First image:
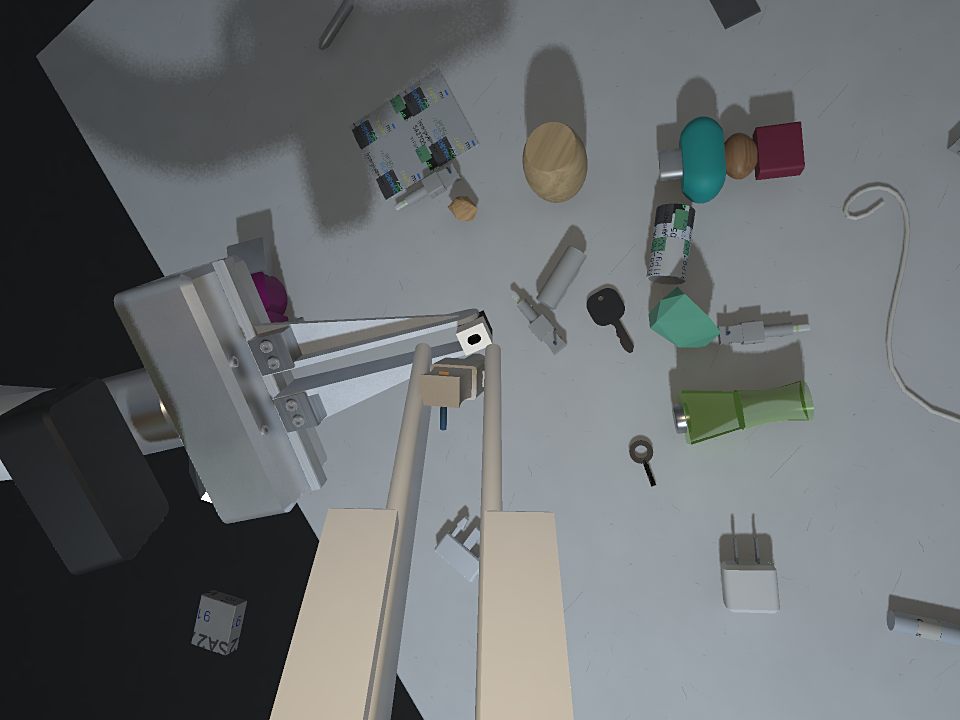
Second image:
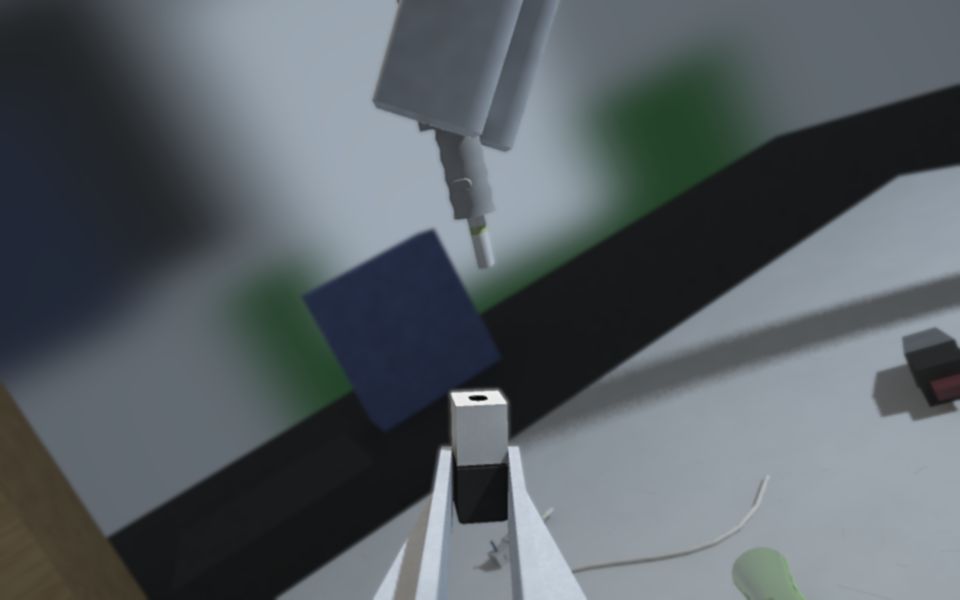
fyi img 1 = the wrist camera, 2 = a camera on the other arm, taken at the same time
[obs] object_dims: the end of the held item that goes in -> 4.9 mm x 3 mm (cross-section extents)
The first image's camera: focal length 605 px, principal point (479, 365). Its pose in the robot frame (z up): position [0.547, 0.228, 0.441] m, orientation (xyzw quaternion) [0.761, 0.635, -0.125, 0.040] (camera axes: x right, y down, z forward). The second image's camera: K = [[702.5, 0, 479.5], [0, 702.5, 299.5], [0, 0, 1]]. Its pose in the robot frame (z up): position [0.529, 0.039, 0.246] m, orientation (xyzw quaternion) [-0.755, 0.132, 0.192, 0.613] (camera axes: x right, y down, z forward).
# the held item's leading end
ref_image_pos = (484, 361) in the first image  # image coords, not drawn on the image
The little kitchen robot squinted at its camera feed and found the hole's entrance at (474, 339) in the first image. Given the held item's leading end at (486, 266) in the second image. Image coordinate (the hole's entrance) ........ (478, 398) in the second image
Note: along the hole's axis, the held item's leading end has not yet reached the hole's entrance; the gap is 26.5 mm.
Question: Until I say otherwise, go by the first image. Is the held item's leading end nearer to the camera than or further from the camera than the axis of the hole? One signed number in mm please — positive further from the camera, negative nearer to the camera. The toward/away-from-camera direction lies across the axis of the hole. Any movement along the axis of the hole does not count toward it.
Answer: 1
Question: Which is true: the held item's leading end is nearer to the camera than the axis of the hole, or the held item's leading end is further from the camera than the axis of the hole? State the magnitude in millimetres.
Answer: further, 1 mm
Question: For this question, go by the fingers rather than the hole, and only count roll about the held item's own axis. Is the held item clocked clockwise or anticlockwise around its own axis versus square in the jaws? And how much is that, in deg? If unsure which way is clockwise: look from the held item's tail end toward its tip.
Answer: clockwise, 1°
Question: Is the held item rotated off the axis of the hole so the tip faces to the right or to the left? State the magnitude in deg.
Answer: right, 13°
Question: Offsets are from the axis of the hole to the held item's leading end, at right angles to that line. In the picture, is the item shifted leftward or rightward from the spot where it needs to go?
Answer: It's shifted rightward.
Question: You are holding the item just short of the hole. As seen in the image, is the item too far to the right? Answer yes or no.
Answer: Yes
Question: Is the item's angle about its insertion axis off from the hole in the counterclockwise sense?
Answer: No.
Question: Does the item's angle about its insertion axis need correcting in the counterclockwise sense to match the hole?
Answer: Yes.
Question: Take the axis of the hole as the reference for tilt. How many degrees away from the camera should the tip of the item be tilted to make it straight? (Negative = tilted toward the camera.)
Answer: -8°
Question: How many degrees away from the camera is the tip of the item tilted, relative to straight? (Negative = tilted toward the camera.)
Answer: 8°
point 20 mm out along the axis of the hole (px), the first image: (472, 353)
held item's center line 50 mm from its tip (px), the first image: (445, 386)
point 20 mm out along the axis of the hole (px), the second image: (476, 299)
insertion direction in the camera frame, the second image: [0.02, 1.00, 0.09]
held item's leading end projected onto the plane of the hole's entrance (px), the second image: (488, 393)
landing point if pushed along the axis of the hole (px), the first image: (485, 341)
